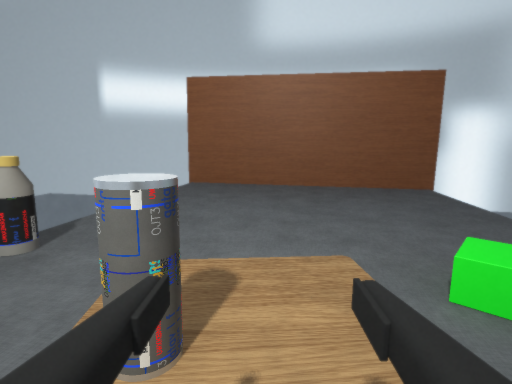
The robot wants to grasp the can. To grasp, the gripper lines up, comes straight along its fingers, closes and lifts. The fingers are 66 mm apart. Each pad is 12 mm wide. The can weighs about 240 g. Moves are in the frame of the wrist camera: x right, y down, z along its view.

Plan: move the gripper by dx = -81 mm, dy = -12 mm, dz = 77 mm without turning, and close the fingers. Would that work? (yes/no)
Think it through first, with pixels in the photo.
Open fingertips: (75, 228) and (180, 230)
Their height above the table: 103 mm
Way in: clear.
The fingers overlap it by 4 mm from their tips.
They only catch its edge, so the first finger pushes it aside.
Answer: no
